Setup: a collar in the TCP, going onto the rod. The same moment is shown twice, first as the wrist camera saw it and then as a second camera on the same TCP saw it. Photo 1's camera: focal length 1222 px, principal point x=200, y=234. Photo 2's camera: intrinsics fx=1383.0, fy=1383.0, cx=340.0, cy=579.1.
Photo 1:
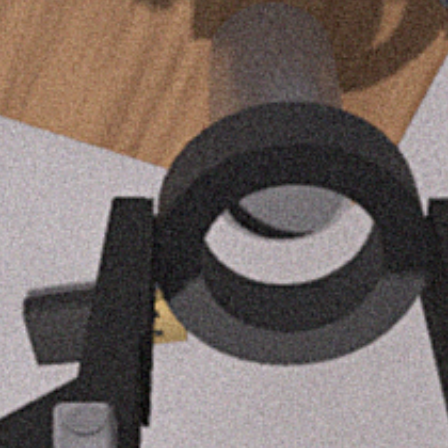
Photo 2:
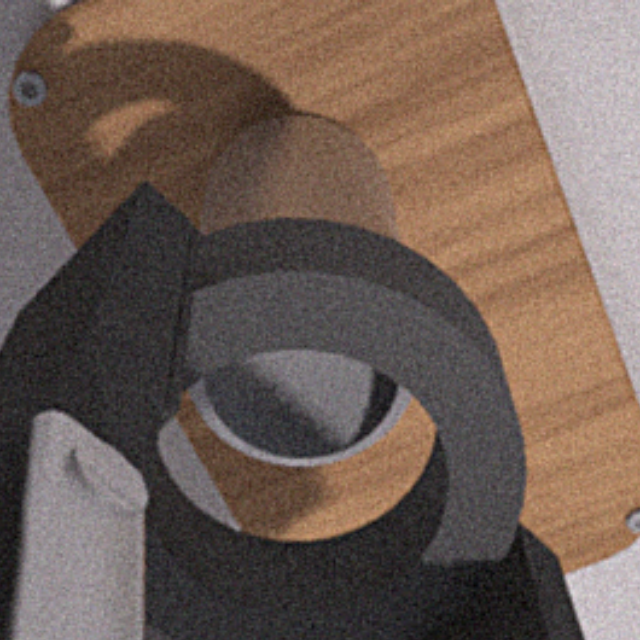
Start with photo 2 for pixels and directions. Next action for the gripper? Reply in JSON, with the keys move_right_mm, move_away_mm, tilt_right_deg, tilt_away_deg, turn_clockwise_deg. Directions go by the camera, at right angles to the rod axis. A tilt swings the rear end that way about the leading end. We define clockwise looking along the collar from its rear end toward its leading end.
{"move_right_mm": 0.7, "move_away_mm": -0.7, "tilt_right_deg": 0, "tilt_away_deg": 0, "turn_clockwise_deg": 0}
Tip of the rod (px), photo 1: x=283, y=189
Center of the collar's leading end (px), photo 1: x=287, y=215
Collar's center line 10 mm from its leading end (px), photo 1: x=291, y=253
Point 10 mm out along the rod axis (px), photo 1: x=287, y=225
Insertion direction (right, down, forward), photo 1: [0.00, -0.58, 0.82]
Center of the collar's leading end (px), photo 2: x=295, y=422
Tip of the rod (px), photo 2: x=302, y=373
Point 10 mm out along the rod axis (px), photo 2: x=303, y=422
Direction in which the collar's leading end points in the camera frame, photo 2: [-0.03, -0.57, 0.82]
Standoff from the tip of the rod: 8.7 mm
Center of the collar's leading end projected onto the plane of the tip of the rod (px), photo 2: x=295, y=380
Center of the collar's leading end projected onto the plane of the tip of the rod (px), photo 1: x=283, y=184
